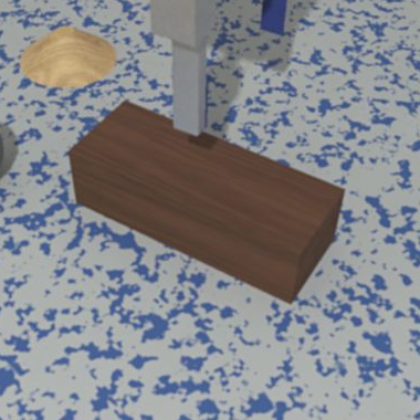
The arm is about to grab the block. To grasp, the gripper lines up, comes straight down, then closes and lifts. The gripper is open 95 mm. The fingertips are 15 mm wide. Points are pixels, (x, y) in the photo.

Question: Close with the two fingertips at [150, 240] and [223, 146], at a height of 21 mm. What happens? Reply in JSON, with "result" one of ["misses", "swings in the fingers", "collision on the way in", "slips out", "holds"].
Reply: {"result": "holds"}
